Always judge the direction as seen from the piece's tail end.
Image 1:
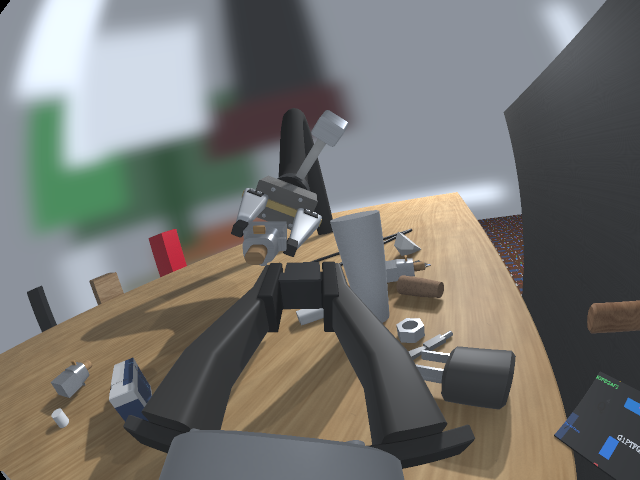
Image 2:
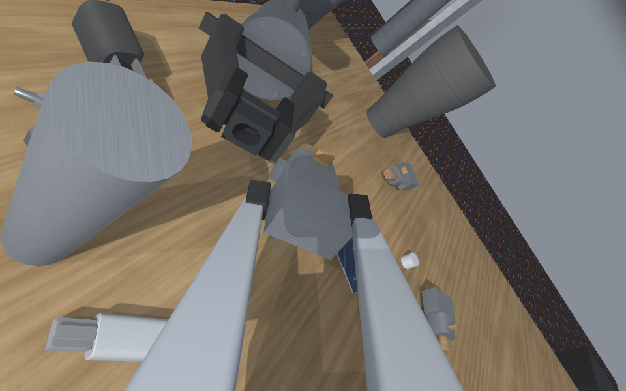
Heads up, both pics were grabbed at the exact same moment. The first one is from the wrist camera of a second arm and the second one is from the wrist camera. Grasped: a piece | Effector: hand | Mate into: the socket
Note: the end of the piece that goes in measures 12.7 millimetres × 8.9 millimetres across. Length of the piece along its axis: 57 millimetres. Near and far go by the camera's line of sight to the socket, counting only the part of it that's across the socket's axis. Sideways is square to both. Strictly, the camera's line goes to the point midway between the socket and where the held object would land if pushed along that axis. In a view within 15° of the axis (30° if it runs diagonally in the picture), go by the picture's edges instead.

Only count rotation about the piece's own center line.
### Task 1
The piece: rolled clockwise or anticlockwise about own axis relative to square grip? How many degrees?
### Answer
21.5° clockwise
